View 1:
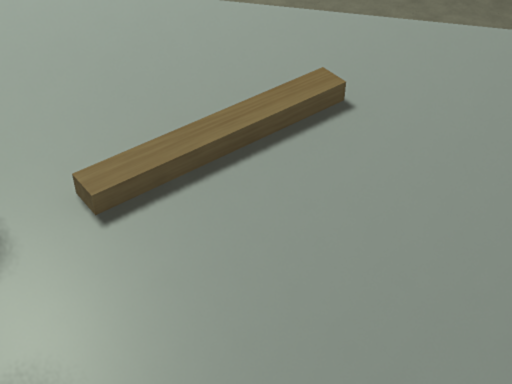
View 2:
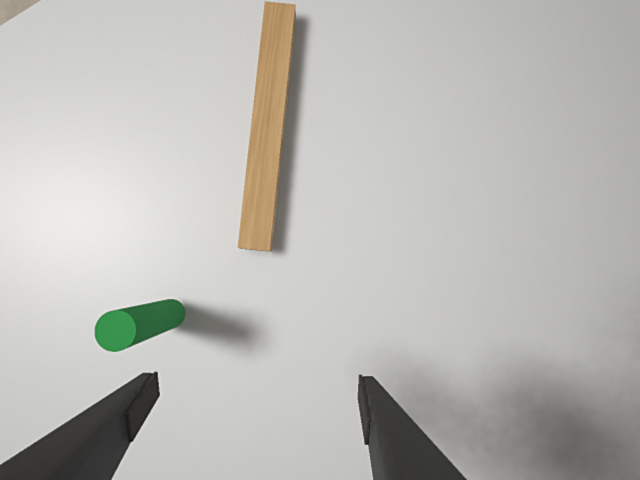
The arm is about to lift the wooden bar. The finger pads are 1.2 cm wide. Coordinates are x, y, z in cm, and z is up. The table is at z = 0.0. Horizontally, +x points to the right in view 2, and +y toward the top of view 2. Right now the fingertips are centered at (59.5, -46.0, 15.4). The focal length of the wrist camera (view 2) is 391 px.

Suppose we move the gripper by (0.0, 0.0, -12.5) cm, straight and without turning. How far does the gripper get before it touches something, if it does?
All the way

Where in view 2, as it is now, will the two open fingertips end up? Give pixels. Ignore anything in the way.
(226, 333) and (338, 335)
